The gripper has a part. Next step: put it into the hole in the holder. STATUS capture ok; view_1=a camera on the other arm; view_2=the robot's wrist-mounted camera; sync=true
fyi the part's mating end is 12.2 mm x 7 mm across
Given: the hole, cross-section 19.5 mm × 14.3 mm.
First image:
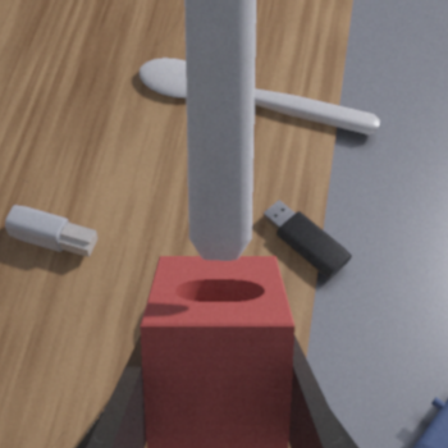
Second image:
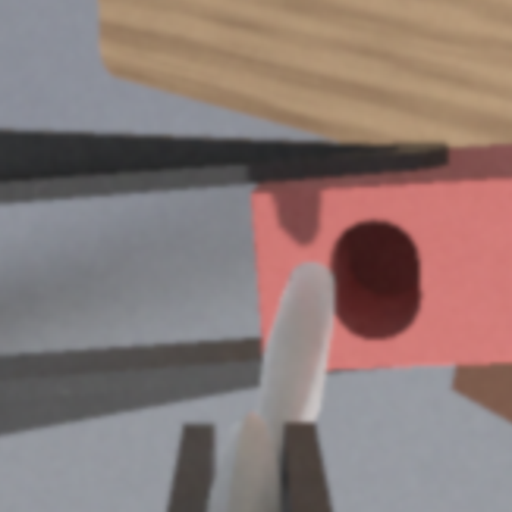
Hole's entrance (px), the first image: (219, 290)
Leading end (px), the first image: (220, 258)
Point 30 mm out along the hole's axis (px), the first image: (220, 145)
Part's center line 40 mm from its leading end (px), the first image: (220, 32)
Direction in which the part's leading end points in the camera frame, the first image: [0.00, 0.93, 0.37]
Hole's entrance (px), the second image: (375, 280)
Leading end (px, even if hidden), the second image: (311, 296)
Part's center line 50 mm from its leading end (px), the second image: (292, 379)
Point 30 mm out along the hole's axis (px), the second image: (361, 323)
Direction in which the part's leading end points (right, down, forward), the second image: [0.10, -0.29, 0.95]
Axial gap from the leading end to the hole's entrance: 10.0 mm
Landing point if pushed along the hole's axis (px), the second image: (318, 283)
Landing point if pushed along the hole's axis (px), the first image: (219, 305)
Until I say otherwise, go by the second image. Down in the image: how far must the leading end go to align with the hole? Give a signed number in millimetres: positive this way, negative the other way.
-0.7
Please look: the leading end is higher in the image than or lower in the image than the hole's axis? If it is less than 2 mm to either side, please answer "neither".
neither
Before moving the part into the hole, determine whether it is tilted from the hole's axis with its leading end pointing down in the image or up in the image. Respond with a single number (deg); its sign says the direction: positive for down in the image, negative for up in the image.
0
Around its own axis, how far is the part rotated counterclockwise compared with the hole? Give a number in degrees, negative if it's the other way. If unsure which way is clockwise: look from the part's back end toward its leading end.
-4
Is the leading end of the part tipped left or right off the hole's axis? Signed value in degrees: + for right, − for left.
-3
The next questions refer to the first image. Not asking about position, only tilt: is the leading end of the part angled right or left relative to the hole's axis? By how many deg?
0 degrees
